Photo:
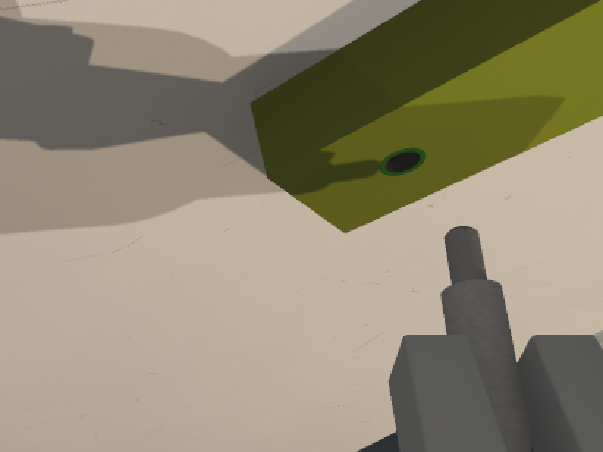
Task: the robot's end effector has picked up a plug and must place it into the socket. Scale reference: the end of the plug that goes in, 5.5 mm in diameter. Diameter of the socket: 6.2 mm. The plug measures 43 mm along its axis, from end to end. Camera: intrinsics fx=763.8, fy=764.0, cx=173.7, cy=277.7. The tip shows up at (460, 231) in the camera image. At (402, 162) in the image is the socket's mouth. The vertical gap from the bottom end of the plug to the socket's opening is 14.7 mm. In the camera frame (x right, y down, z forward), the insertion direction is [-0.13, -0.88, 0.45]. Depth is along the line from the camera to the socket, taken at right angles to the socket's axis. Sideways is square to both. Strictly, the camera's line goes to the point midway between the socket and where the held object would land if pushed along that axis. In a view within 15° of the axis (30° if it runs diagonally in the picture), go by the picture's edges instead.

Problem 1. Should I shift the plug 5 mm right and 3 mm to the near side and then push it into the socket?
No. That move goes the wrong way. Swing the plug's back end 8° right, pivoting on its tip. Move the plug 5 mm left and 3 mm to the near side. Then push it straight in.

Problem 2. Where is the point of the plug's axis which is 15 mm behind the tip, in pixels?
(474, 314)

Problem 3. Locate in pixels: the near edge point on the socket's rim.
(399, 153)

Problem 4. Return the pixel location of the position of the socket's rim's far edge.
(405, 170)

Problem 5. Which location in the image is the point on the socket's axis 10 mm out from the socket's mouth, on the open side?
(418, 209)

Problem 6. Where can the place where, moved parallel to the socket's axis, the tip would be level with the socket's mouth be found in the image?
(435, 160)

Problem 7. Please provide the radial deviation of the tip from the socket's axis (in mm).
6
